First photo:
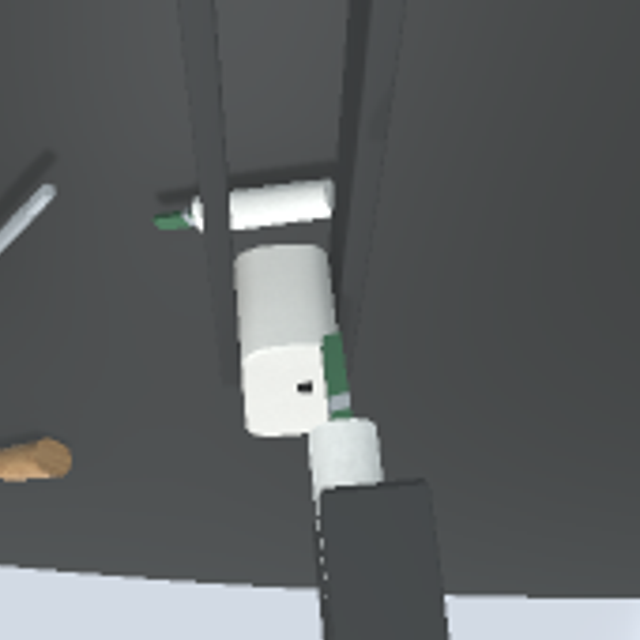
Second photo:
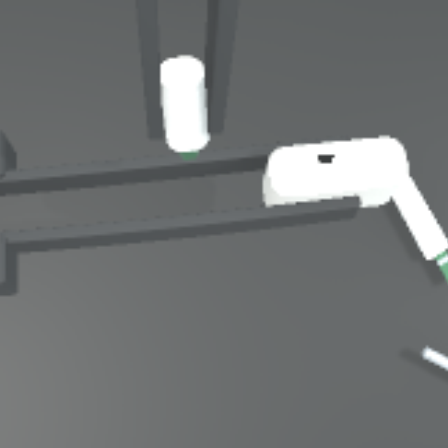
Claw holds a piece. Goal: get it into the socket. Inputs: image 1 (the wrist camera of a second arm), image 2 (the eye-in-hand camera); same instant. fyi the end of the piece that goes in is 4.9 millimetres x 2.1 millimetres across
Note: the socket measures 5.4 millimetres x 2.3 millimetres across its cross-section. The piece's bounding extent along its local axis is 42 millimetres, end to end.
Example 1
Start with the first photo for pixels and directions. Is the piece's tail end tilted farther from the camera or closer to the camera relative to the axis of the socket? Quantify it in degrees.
closer, 3°
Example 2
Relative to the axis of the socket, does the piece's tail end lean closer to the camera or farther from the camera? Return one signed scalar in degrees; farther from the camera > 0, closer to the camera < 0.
-3
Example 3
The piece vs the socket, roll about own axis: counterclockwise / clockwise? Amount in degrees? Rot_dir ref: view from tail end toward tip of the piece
Unclear from this view: somewhere between 9° clockwise and 26° counterclockwise. I'd look again from closer, or from another side.
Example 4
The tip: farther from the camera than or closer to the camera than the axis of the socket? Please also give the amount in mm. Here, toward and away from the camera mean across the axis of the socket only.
closer, 34.8 mm
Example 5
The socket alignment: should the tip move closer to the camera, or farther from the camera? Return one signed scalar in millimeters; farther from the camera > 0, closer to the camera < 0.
34.8
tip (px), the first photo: (330, 341)
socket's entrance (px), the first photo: (304, 387)
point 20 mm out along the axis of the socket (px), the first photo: (318, 518)
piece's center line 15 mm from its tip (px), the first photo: (345, 466)
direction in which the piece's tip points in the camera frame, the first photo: [-0.08, -0.89, 0.44]
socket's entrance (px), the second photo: (325, 159)
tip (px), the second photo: (189, 155)
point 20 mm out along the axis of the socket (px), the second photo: (341, 126)
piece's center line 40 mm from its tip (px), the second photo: (181, 76)
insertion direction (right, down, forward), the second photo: [0.02, 0.43, 0.90]
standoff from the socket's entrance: 8.3 mm
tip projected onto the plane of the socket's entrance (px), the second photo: (189, 168)
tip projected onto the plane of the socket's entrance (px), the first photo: (321, 276)
